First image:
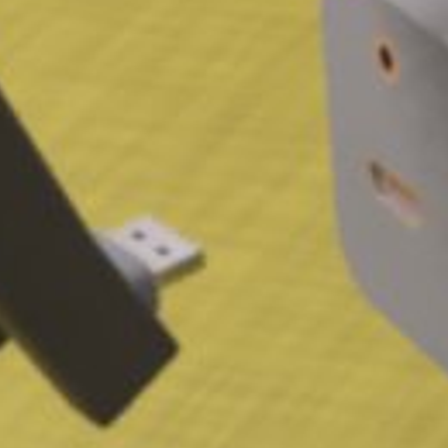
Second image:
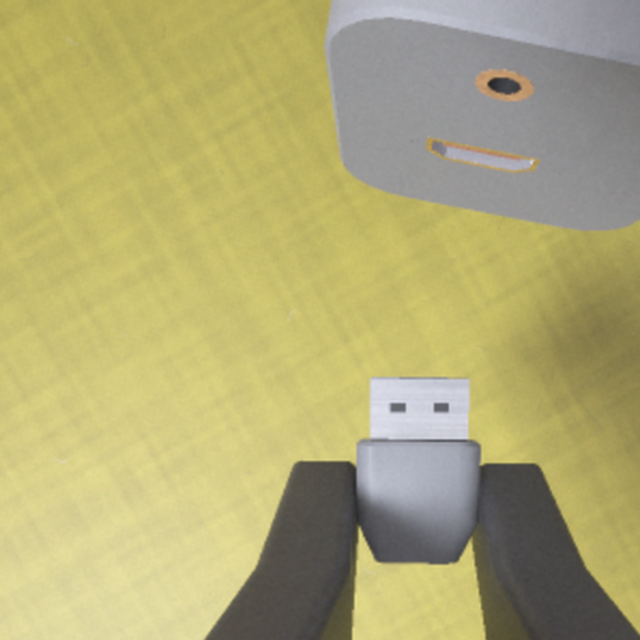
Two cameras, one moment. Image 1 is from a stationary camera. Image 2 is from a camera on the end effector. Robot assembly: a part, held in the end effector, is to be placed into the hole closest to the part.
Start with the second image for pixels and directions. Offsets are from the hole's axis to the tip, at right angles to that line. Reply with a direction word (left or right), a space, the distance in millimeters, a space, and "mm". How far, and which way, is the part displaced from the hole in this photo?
left 3.1 mm
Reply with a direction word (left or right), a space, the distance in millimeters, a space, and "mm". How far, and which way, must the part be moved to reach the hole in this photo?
right 3.1 mm
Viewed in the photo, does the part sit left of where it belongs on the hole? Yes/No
Yes
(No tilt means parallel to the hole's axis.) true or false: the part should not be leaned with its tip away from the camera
false
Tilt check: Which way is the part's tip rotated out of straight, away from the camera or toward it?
The tip is rotated 5.3° toward the camera.
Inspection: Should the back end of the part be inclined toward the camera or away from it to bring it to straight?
The back end should be inclined 5.3° toward the camera.
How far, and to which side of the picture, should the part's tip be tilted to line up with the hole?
9.4° to the right
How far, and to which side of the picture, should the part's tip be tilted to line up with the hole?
9.4° to the right
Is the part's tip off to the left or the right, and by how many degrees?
The left, 9.4°
